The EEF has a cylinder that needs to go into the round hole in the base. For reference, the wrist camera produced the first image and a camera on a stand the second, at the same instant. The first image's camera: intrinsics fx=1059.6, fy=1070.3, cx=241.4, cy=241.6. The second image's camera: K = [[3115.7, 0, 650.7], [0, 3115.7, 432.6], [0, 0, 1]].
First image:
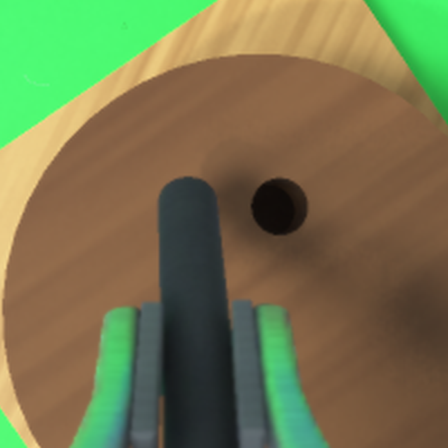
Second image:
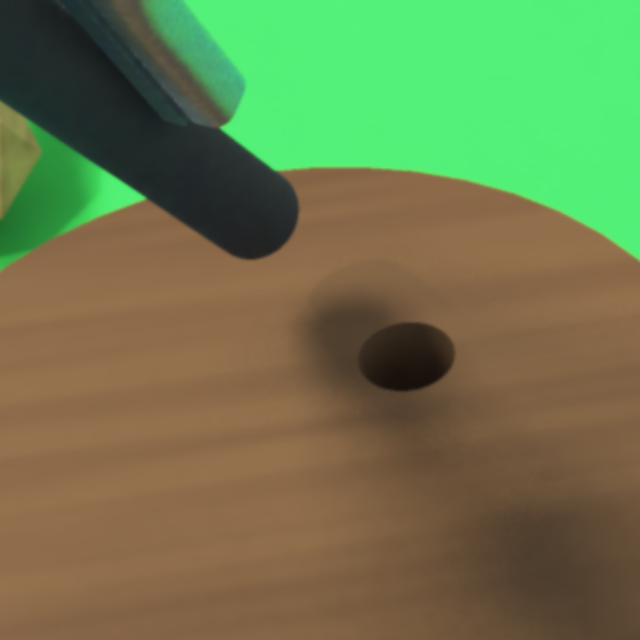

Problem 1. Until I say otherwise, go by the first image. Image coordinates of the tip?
x=187, y=202
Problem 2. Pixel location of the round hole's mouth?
x=279, y=206
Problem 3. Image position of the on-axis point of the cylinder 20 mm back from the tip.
x=192, y=284
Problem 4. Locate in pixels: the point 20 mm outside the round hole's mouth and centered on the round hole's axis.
x=291, y=202
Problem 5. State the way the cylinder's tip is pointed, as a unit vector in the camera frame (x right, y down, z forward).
[-0.08, -0.55, 0.83]
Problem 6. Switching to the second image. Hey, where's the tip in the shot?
x=254, y=213
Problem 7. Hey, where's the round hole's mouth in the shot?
x=406, y=356
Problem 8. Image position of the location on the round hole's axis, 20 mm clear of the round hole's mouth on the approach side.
x=383, y=194
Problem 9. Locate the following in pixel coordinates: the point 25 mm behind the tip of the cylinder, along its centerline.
x=146, y=136
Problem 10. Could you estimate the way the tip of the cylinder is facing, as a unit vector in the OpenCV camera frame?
[0.23, 0.19, 0.95]
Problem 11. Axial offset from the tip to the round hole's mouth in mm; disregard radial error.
12.6 mm
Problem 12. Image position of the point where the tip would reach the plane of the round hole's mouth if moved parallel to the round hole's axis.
x=272, y=313
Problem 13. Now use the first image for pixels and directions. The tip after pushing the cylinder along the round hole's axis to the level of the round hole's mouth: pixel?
x=188, y=205
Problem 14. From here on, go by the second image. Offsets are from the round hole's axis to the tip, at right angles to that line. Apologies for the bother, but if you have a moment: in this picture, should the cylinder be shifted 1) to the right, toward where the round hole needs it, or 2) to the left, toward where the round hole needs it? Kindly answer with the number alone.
1
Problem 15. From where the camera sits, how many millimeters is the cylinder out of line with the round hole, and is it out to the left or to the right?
11.5 mm, to the left
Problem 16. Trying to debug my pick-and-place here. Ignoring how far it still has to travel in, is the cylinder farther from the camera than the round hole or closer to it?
Farther
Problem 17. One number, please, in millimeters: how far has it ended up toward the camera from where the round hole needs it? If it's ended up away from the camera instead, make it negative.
-8.5 mm
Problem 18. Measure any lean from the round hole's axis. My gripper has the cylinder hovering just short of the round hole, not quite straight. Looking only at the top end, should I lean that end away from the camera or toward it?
Away from the camera.
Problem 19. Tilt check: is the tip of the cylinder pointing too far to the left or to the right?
right
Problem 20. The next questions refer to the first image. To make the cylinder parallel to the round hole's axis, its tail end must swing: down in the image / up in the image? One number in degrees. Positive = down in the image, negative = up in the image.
-34
